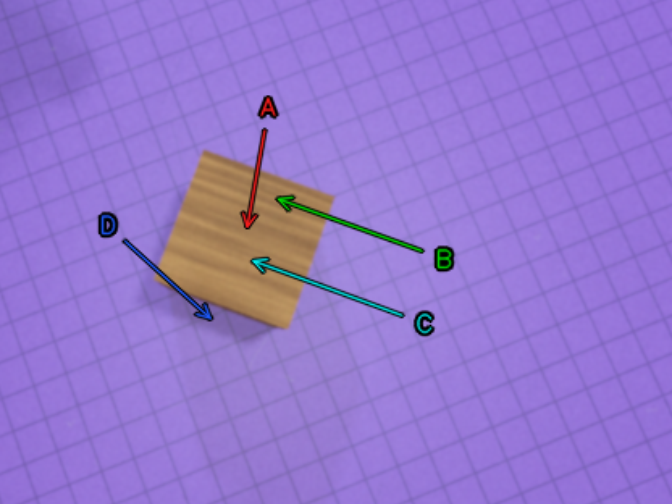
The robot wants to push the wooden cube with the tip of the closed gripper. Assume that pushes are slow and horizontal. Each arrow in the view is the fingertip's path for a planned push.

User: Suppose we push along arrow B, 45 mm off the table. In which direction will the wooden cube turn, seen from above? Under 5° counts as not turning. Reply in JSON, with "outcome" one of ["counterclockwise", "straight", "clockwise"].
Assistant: {"outcome": "counterclockwise"}

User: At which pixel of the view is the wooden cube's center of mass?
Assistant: (242, 246)

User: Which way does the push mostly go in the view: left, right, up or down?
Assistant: left
